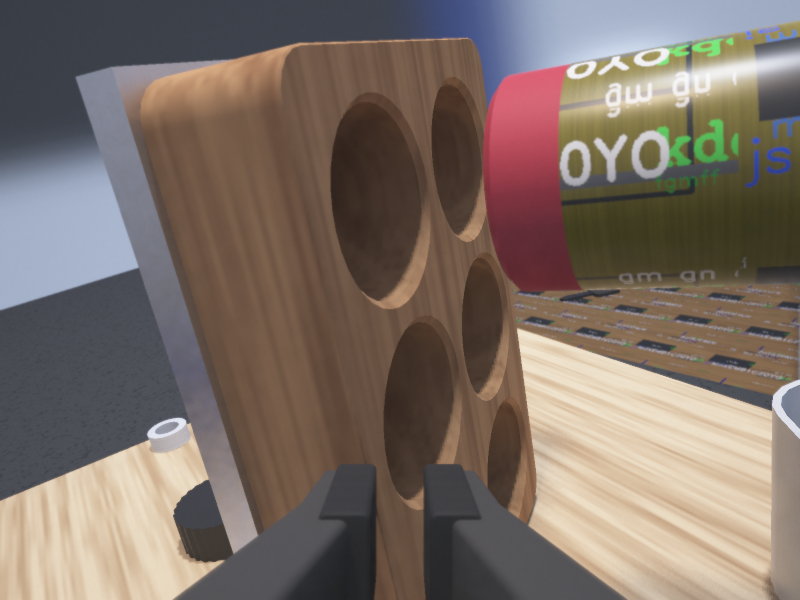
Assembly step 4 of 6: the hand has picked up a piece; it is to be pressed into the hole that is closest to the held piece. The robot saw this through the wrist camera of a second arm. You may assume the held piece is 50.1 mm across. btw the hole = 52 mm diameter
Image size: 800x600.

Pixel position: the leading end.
(514, 186)
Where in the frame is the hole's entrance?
(388, 202)
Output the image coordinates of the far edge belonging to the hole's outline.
(426, 198)
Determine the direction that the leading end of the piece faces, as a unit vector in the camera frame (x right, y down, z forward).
[-0.90, 0.02, 0.44]
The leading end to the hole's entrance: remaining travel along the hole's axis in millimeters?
34.0 mm
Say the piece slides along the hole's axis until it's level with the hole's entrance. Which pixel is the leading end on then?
(387, 200)
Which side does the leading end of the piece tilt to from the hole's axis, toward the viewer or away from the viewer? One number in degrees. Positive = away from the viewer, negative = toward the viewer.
0.2
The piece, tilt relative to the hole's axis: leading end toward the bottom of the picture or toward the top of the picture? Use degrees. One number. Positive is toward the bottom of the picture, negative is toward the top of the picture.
-0.1
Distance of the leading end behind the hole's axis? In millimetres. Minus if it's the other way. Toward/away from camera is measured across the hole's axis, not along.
-0.1
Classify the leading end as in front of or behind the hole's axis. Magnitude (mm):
In front, 0.1 mm
